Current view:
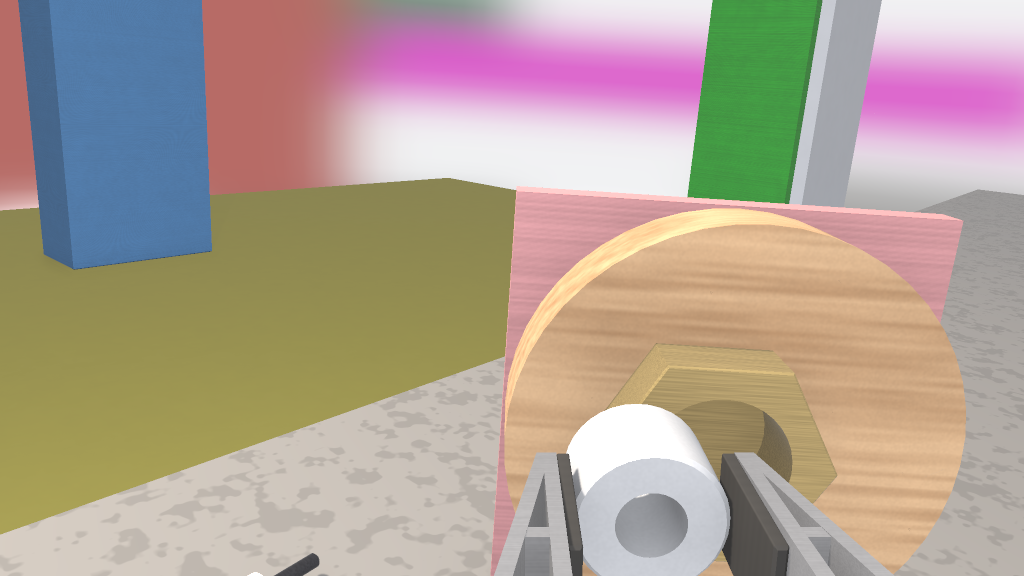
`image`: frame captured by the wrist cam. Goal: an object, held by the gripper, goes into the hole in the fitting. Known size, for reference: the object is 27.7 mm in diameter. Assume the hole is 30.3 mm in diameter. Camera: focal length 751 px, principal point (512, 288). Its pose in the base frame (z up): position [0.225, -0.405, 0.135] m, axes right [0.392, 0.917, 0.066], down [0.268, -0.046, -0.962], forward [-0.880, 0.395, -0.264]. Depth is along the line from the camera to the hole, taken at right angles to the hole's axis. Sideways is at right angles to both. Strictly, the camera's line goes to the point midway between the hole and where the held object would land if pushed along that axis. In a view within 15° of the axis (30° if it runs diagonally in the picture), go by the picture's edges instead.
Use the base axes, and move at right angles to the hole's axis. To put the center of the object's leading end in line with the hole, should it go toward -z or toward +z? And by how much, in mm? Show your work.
Move to the right ≈ 15.2 mm, along [0.35, 0.82, 0.46]
Move further from the camera ≈ 7.7 mm, along [0.18, 0.42, -0.89]
z: 15.2 × 0.46 + 7.7 × -0.89 = 0.1 mm
=> +z, 0.1 mm

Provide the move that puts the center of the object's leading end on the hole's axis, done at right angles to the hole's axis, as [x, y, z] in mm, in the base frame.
[6.7, 15.6, 0.2]

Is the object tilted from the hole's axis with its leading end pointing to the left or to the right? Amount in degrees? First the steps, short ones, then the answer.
Leading end at (633, 468)
20 mm back along its center line: (651, 525)
If it were straight, that would be at (651, 525)
The difference has a component of 0.0 px to the right
At about 5.77 px/mm, that's 0.0 / 5.77 = 0.0 mm
Its tail end leans asin(0.0 / 20) = 0° that way
=> 0°

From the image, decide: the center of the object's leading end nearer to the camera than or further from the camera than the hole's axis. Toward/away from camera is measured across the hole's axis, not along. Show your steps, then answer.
Leading end at (633, 468), hole at (716, 469)
Gap along the axis ≈ 1.2 mm
Pushed straight in, it lands at (632, 465)
Its miss has a component of 34.2 px nearer to the camera
Scale that way ≈ 4.47 px/mm
Offset = 34.2 / 4.47 = 7.7 mm
=> nearer

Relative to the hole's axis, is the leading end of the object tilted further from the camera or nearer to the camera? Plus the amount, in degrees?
0°

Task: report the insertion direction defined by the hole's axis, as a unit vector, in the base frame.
[-0.92, 0.39, 0.00]

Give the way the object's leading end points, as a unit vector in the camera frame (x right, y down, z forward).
[0.00, -0.26, 0.96]

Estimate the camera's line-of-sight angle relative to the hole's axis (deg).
32°

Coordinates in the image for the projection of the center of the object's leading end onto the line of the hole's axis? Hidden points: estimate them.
(718, 472)
